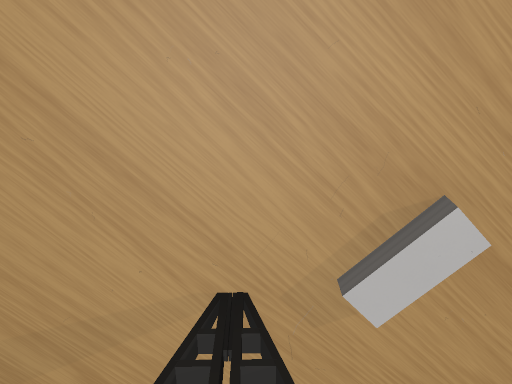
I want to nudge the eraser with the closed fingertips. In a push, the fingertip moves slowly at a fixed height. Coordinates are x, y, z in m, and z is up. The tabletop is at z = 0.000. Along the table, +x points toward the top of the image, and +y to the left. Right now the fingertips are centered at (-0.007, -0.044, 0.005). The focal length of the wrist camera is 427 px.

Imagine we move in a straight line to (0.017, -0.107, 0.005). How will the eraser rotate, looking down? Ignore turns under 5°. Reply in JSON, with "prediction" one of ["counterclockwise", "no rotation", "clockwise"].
{"prediction": "no rotation"}
